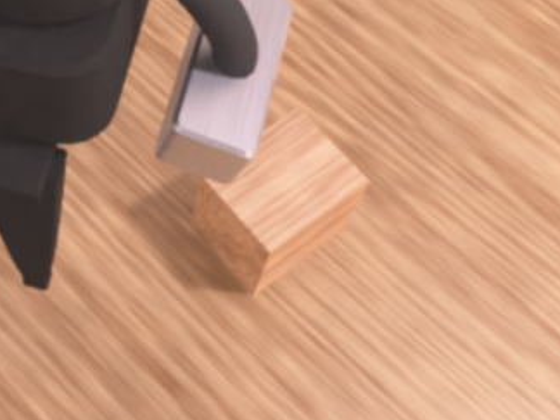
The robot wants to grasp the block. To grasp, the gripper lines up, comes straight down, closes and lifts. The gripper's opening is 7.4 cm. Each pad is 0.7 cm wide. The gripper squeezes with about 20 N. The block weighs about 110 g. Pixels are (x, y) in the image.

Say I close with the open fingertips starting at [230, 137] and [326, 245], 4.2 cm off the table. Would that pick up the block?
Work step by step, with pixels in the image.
Way in: clear.
The fingers overlap it by 1.5 cm from their tips.
Width at the pads: 5.0 cm
Once gripped, the pads press on it head-on.
Weight: about 110 g
Center of mass: [275, 202], 0.2 cm horizontally from the middle of where it's gripped
The pads can hold that.
Answer: Yes.
